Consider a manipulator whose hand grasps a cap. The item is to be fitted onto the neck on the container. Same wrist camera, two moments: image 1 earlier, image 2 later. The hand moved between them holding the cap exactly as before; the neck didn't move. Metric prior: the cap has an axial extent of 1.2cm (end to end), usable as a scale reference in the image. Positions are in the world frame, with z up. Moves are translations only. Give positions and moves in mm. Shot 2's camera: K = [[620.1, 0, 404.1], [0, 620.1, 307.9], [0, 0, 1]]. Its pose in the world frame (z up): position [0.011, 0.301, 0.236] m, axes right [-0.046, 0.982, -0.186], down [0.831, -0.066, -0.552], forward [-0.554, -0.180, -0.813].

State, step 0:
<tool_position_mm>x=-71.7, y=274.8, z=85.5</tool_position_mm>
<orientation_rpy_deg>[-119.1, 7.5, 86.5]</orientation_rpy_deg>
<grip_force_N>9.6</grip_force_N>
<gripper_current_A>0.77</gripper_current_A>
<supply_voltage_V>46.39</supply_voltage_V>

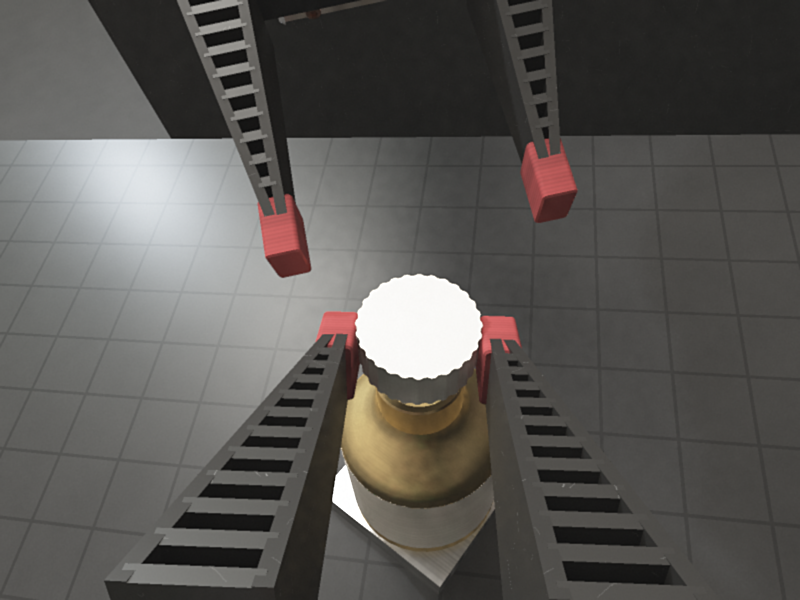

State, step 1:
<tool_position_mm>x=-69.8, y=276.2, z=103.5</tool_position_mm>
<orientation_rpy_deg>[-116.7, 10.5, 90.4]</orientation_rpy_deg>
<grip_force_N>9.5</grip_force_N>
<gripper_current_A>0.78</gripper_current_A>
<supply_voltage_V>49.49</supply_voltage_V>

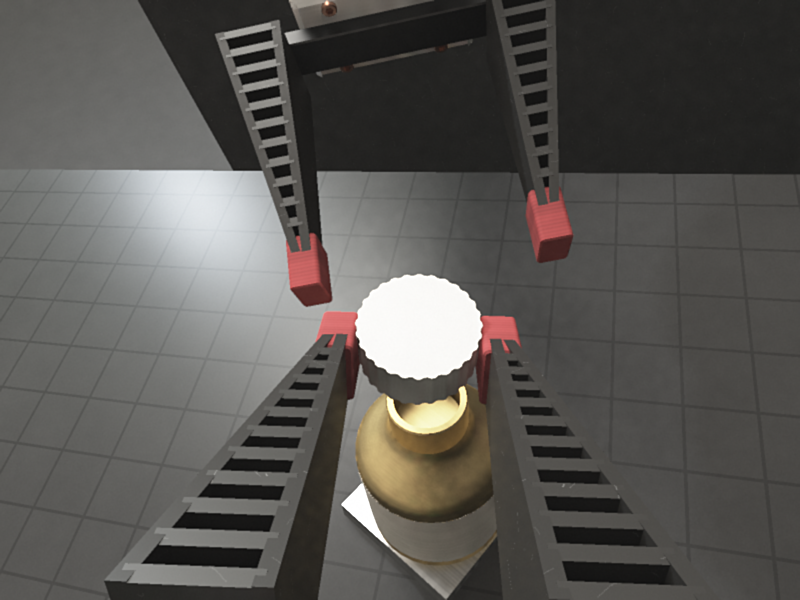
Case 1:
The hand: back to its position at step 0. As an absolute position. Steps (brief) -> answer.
Now at x=-69.8, y=276.2, z=103.5
Move by x=-1.9, y=-1.4, z=-18.0
x: -69.8 - 1.9 = -71.7
y: 276.2 - 1.4 = 274.8
z: 103.5 - 18.0 = 85.5
=> x=-71.7, y=274.8, z=85.5
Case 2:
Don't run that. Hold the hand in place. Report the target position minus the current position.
x=0.0, y=0.0, z=0.0
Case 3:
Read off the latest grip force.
9.5 N
